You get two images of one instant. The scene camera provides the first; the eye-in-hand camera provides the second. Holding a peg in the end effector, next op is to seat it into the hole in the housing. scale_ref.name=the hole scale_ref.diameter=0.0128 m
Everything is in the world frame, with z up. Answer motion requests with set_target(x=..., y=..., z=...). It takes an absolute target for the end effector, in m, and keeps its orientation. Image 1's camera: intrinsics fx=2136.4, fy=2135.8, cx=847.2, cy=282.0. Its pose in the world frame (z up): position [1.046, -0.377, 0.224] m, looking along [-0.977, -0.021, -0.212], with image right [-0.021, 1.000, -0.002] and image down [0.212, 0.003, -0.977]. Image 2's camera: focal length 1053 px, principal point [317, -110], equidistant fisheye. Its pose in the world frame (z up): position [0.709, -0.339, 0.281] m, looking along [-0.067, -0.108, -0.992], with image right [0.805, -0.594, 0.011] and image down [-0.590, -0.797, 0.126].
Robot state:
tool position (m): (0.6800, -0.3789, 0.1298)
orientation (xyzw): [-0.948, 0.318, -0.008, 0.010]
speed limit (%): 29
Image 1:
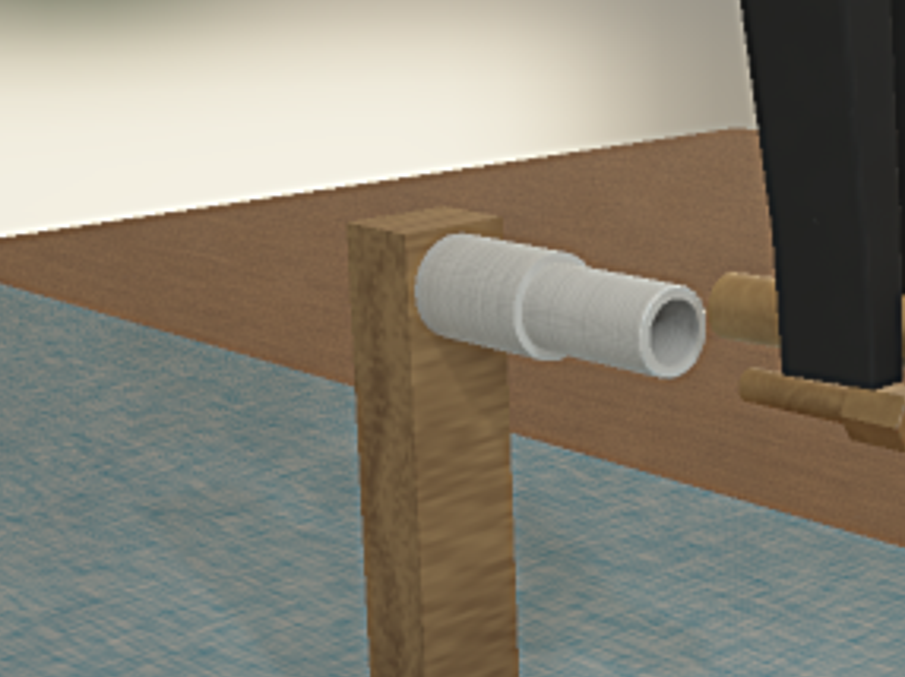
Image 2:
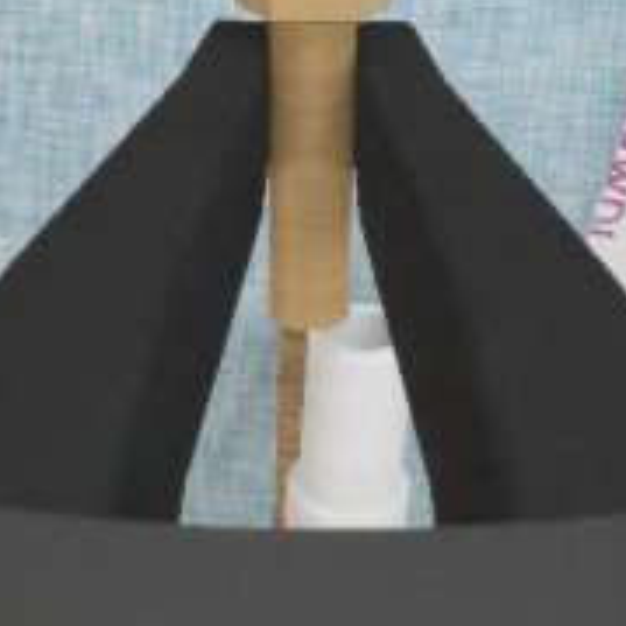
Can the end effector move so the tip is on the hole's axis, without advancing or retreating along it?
set_target(x=0.6869, y=-0.3846, z=0.1255)
